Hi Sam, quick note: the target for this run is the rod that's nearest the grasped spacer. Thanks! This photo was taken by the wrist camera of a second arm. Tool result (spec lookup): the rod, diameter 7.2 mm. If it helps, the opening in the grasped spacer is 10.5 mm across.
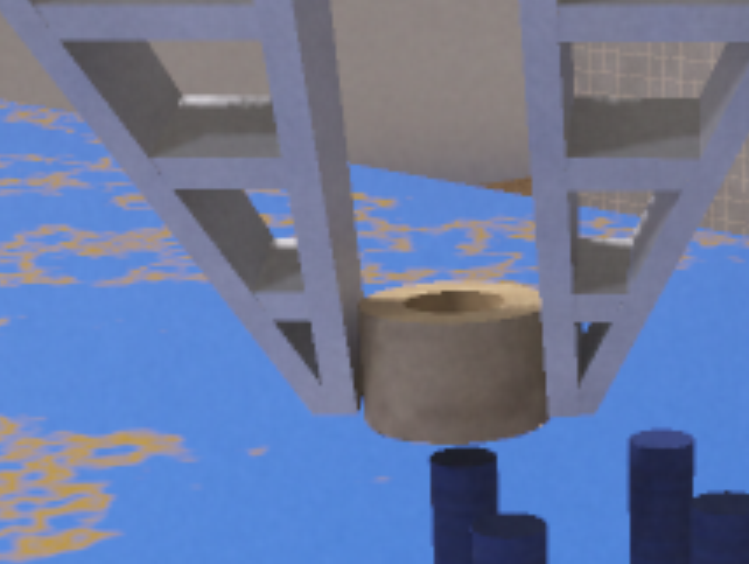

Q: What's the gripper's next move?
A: It's lined up and straight, so push it straight on.
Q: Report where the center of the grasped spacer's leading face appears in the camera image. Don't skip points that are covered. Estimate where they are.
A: (459,418)
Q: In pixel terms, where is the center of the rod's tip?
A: (463,457)
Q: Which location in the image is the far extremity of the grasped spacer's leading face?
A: (458,393)
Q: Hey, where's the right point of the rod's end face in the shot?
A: (497,455)
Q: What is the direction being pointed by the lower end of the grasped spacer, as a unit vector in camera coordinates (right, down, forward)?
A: [0.00, 0.94, 0.33]
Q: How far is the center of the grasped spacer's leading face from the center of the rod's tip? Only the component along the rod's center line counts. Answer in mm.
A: 4.6 mm
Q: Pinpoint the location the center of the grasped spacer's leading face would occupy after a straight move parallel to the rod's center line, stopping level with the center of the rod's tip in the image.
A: (460,459)
